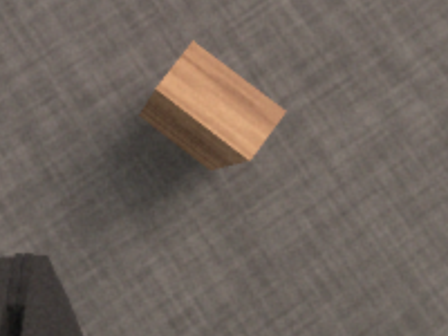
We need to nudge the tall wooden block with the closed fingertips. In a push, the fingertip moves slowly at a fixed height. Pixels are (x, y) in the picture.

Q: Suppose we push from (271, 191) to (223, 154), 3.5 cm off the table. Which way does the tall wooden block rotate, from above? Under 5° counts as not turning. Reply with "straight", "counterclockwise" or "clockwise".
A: clockwise
